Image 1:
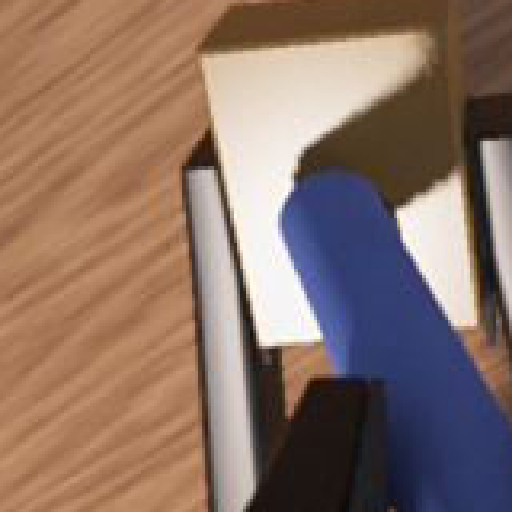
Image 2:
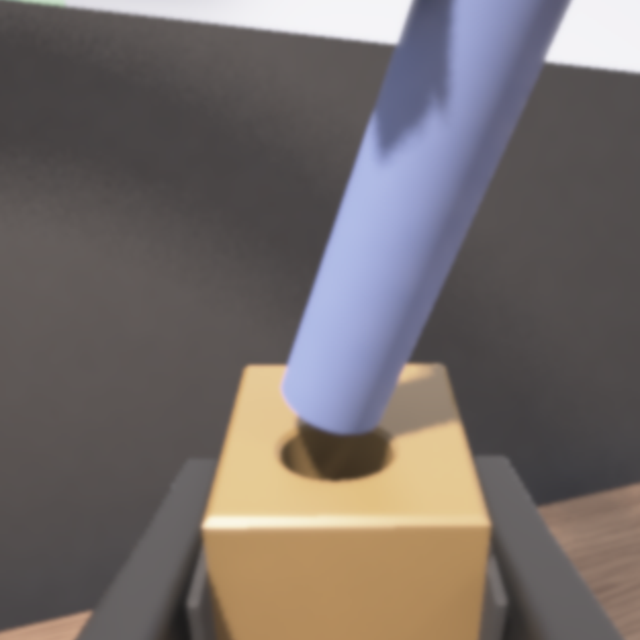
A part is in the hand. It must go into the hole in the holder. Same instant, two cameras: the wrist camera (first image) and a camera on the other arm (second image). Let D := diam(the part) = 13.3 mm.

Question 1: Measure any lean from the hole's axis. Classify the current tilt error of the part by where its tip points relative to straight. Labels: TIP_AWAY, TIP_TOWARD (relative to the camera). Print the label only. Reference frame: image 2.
TIP_AWAY
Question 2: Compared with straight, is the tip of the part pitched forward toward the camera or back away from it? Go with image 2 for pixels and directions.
The tip is pitched back away from the camera.
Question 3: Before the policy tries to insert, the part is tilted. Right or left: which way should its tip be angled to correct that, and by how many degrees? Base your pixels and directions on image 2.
Right, 19 degrees
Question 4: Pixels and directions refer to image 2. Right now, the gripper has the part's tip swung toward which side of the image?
Left
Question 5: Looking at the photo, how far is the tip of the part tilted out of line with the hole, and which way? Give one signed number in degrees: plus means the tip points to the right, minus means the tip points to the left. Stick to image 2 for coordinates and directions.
-19°
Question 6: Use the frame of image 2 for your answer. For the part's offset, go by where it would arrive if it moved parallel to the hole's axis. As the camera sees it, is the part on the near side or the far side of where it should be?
the far side
